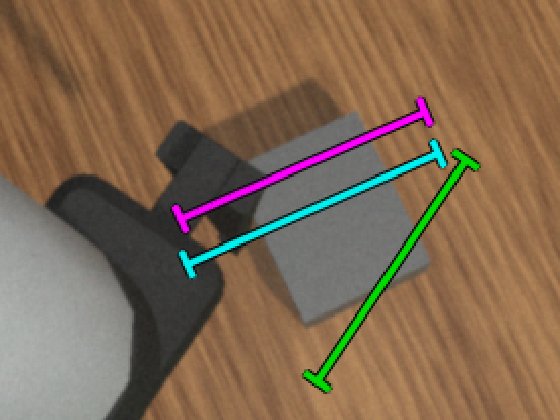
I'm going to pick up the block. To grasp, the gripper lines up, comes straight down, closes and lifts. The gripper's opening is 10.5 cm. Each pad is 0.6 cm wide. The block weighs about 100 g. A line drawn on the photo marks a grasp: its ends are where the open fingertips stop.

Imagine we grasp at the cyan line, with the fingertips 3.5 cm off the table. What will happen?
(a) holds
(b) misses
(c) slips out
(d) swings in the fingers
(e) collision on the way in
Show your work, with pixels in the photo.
Open fingertips: (187, 264) and (438, 153)
Way in: clear.
Between the pads: nothing. They close 0.3 cm short of it.
Answer: b
